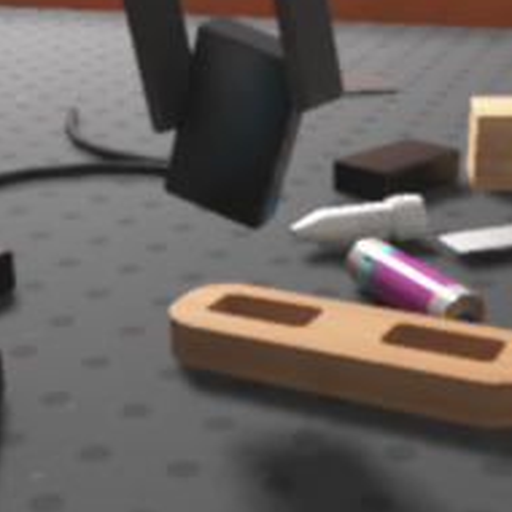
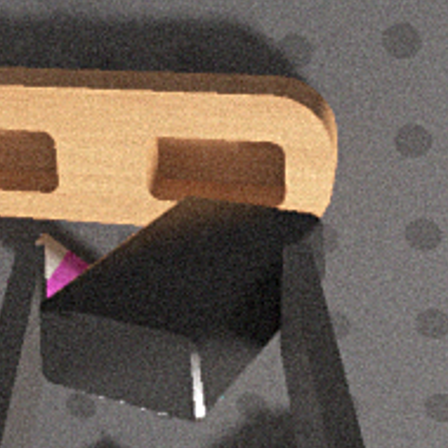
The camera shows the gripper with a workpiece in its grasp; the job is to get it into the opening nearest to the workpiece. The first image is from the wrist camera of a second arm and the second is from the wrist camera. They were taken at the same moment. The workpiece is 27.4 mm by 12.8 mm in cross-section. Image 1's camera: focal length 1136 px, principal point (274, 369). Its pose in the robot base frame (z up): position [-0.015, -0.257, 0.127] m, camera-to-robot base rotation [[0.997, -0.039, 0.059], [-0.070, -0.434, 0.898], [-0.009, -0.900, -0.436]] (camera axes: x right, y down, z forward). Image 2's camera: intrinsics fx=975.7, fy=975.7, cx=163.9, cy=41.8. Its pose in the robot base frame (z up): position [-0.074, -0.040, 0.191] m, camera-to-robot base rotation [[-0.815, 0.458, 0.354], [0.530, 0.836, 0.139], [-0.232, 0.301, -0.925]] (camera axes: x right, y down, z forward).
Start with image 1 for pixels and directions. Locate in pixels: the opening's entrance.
(264, 309)
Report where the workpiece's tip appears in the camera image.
(218, 203)
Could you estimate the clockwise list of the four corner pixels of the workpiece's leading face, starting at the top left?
(163, 191), (184, 177), (273, 215), (255, 231)
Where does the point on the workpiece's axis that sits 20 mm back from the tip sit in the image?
(236, 132)
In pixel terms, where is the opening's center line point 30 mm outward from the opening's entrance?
(263, 199)
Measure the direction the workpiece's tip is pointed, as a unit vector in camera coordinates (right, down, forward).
[-0.24, 0.78, 0.57]
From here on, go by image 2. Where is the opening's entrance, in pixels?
(214, 171)
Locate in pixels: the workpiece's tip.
(252, 236)
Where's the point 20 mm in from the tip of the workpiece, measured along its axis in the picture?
(196, 286)
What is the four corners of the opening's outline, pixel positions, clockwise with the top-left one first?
(143, 135), (285, 142), (286, 208), (147, 199)
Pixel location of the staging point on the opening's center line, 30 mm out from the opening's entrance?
(183, 244)
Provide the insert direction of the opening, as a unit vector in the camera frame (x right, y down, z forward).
[0.23, -0.30, 0.92]
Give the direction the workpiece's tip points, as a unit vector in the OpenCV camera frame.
[0.51, -0.24, 0.82]
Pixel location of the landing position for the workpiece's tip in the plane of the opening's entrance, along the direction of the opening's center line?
(272, 169)
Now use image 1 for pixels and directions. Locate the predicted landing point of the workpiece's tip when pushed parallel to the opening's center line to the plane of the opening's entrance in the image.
(222, 303)
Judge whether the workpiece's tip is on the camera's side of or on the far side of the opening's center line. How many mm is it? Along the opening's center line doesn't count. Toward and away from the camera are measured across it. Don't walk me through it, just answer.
4.6 mm to the far side
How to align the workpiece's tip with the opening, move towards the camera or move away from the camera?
Towards
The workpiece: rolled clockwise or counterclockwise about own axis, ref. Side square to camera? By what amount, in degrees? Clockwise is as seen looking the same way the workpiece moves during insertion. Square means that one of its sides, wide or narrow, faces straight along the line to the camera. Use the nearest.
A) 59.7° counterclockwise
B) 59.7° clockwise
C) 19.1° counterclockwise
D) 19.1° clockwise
D
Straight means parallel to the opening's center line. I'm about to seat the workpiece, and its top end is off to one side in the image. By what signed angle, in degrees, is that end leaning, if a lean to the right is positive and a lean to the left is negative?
14.1°
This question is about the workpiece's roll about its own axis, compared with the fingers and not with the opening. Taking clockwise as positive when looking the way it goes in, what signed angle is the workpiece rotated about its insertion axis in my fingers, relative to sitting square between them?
-6.1°
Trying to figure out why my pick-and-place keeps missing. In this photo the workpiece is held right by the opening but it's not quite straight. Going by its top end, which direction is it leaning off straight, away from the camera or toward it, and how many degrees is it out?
Toward the camera, 10.8°
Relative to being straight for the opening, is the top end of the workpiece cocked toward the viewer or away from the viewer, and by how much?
Toward the viewer, 10.8°
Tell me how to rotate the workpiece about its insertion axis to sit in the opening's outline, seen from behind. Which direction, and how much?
Clockwise, 4.0 degrees
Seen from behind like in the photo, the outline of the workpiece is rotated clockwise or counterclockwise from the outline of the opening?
counterclockwise
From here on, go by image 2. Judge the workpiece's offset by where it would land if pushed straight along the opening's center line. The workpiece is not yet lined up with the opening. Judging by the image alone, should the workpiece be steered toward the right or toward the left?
Toward the left
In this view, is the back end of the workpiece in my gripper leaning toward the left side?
Yes
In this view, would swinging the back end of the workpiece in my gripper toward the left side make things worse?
Yes
